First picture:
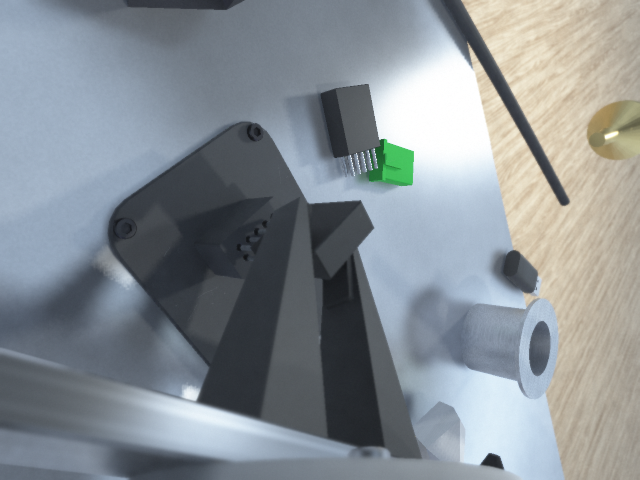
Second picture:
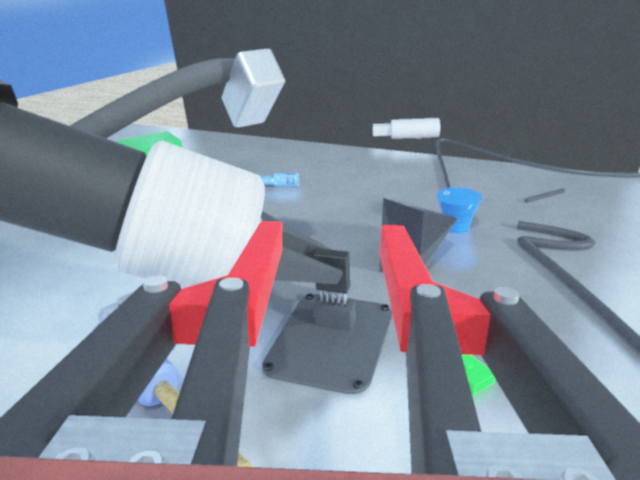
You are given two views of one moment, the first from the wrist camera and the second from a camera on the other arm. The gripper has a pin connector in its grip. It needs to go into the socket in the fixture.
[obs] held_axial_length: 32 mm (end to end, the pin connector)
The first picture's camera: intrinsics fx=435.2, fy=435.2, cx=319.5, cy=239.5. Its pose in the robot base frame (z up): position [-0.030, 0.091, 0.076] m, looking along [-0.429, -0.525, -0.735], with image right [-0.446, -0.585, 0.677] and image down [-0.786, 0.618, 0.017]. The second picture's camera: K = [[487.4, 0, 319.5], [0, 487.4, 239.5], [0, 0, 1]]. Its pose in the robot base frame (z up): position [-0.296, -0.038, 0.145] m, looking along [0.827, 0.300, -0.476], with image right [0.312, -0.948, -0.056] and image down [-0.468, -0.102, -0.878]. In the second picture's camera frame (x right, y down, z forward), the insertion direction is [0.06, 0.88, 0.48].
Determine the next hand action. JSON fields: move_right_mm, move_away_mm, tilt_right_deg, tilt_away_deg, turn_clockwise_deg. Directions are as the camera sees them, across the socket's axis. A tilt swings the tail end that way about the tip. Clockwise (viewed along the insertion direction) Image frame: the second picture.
{"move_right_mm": 0.2, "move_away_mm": -0.1, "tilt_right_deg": 0, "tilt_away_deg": 0, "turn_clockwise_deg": 0}
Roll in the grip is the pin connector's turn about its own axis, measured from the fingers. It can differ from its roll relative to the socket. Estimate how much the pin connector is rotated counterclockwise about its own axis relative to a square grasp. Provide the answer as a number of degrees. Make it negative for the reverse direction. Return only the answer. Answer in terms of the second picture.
-25
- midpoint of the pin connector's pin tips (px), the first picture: [263, 236]
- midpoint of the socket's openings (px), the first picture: [260, 236]
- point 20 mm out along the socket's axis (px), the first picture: [307, 237]
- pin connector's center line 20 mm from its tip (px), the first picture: [311, 237]
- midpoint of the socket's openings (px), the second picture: [334, 302]
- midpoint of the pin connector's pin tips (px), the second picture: [333, 299]
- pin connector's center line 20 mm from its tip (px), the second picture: [332, 271]
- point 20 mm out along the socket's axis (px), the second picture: [332, 273]
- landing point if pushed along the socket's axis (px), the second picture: [333, 302]
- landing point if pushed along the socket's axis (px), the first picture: [259, 236]
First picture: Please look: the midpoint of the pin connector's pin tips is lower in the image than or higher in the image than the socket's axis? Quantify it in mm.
lower, 0.1 mm
